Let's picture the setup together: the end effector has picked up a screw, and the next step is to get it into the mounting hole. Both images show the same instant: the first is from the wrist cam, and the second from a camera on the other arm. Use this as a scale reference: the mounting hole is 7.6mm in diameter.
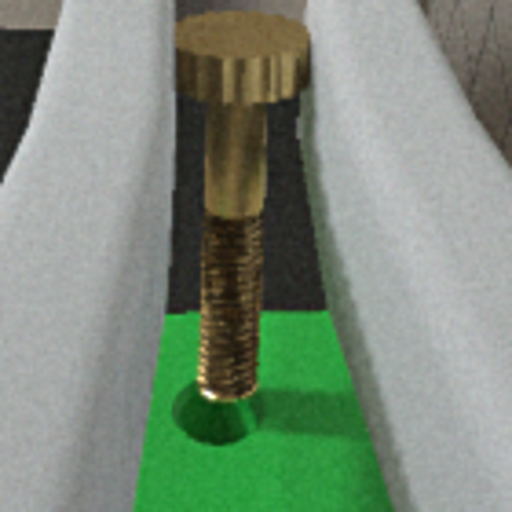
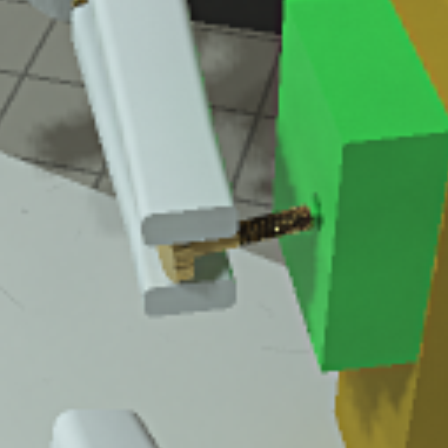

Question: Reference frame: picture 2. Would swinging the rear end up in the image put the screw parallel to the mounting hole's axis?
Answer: Yes

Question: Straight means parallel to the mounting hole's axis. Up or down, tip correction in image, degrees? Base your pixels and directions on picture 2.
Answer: Down 7.0°

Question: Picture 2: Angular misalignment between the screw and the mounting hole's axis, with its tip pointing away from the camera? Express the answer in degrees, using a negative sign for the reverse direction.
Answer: 7.7

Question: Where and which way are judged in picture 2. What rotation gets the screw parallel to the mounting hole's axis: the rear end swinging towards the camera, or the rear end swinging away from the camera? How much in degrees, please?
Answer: Away, 7.7°

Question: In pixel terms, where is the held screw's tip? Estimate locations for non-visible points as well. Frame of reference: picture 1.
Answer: [228, 386]

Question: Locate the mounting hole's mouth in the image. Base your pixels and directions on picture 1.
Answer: [218, 409]

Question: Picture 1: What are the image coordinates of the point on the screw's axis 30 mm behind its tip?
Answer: [238, 84]

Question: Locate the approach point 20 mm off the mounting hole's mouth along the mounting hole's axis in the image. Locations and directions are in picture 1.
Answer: [229, 228]

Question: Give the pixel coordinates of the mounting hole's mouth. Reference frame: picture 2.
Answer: [317, 211]

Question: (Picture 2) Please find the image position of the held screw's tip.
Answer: [309, 217]

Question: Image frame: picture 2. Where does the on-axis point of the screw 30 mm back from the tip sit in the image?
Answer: [185, 246]

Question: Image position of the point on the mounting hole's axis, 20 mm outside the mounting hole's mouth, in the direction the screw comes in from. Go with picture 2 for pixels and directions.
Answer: [230, 220]

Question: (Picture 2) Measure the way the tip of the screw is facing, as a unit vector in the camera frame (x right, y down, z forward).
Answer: [0.96, -0.21, 0.15]

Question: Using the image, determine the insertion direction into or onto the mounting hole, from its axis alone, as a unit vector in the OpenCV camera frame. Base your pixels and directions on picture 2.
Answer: [0.99, -0.11, 0.01]

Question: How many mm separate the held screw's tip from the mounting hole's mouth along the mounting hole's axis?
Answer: 2.0 mm

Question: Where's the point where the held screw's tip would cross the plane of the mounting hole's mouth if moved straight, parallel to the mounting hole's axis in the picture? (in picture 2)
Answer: [317, 216]

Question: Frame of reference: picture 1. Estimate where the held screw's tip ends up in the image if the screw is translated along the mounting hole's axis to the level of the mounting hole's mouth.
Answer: [227, 404]

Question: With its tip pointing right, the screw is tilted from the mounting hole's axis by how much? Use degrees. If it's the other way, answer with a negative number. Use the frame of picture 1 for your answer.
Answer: 1.4

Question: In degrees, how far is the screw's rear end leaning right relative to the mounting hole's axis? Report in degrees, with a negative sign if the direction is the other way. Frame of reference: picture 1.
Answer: -1.4
